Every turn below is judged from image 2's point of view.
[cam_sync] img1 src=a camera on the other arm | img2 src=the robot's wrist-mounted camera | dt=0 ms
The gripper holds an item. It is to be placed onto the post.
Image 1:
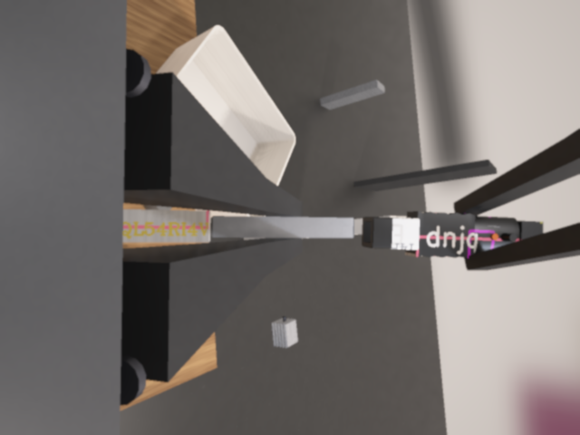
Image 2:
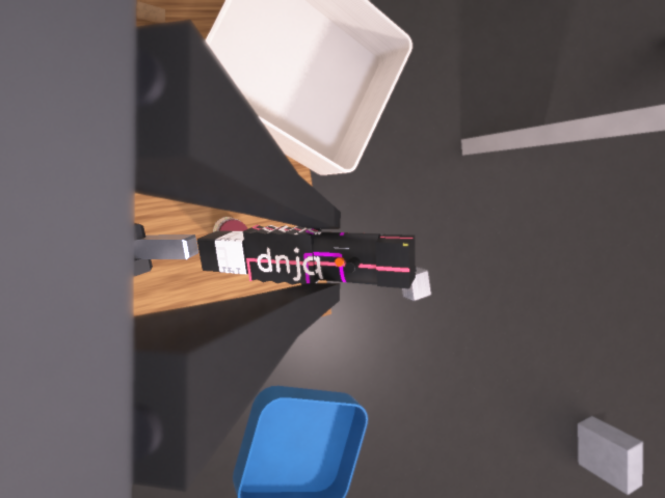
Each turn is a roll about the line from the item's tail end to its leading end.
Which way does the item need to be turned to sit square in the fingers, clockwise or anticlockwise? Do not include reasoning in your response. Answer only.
Clockwise
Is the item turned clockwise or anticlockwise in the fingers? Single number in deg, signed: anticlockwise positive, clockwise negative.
+18
